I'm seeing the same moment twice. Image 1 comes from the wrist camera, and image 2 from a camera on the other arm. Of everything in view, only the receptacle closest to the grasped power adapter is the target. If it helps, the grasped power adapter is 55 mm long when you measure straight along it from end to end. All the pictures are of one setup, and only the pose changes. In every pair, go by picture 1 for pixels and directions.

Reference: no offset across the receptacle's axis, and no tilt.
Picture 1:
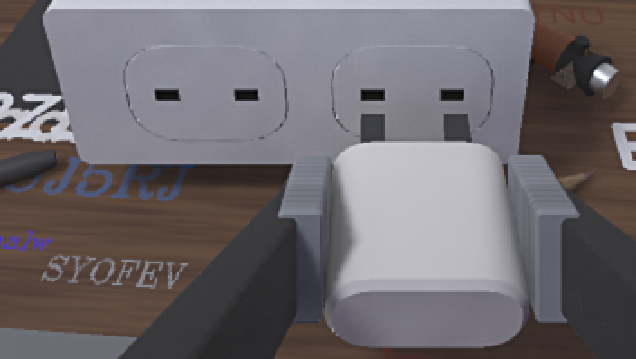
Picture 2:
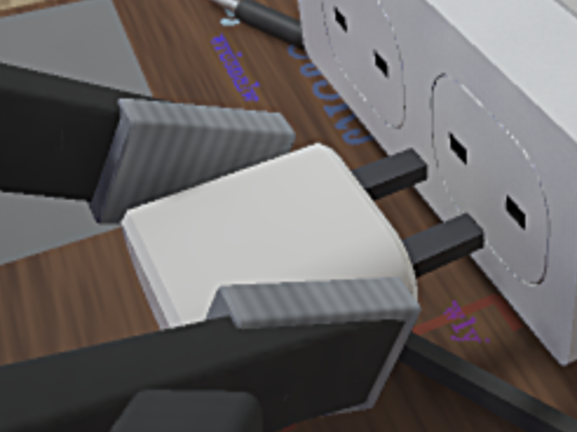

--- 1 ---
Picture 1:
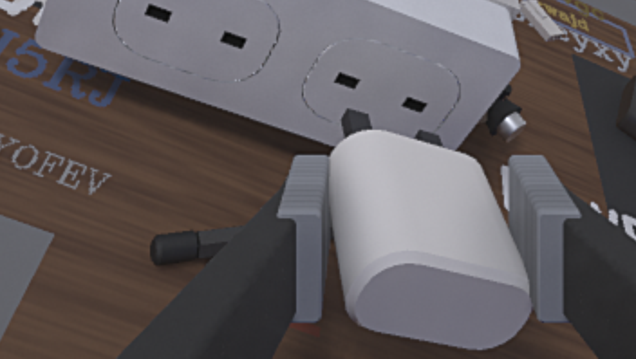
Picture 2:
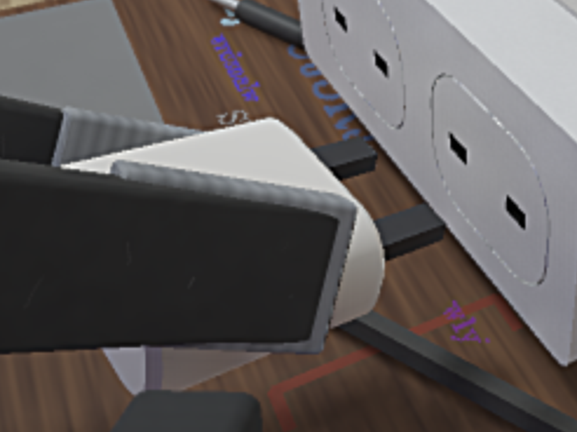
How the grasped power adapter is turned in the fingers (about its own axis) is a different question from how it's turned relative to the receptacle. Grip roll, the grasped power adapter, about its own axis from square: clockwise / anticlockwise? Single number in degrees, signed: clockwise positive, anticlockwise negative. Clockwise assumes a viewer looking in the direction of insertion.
+27
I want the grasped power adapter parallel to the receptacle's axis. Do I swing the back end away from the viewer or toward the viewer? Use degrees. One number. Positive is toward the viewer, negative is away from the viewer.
-8
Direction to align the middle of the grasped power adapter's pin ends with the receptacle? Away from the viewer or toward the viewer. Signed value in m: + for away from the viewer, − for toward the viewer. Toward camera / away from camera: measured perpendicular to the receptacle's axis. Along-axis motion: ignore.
+0.006
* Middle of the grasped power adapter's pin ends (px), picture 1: [390, 126]
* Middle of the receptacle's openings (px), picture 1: [381, 93]
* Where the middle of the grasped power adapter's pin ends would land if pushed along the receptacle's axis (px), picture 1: [390, 77]
